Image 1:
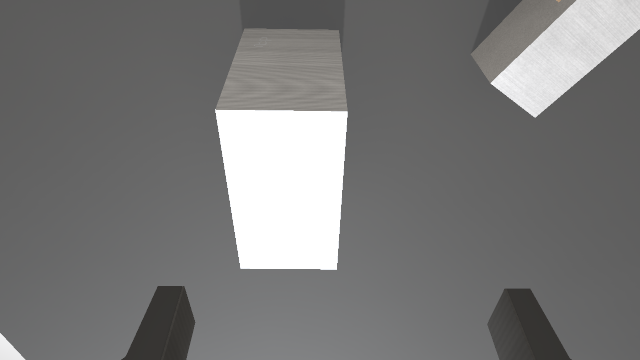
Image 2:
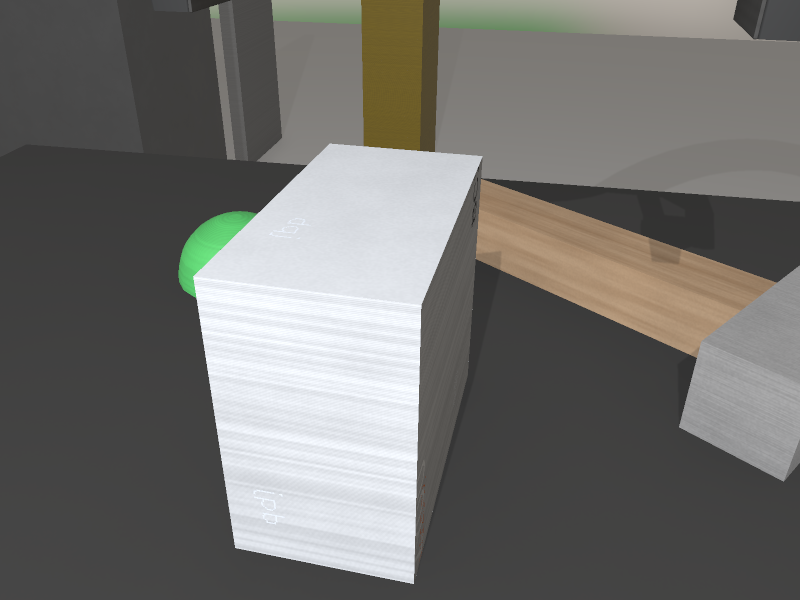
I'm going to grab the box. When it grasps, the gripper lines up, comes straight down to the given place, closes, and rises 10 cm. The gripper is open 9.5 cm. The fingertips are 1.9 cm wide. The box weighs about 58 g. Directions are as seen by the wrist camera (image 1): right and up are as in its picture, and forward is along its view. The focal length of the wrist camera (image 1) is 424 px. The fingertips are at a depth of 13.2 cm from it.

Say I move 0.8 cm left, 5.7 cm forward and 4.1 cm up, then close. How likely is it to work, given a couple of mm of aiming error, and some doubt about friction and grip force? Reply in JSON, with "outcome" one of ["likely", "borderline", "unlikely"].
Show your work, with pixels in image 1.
Open fingertips: (212, 175) and (425, 177)
Their height above the table: 4.1 cm
Way in: clear.
The fingers overlap it by 2.9 cm from their tips.
Width at the pads: 4.1 cm
Once gripped, the pads press on it head-on.
Weight: about 58 g
Center of mass: (290, 147), 1.1 cm horizontally from the middle of where it's gripped
The pads can hold that.
Answer: {"outcome": "likely"}

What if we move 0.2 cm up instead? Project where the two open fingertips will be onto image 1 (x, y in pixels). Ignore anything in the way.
(190, 298) and (495, 300)

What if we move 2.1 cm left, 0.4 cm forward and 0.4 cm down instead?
(128, 314) and (425, 315)
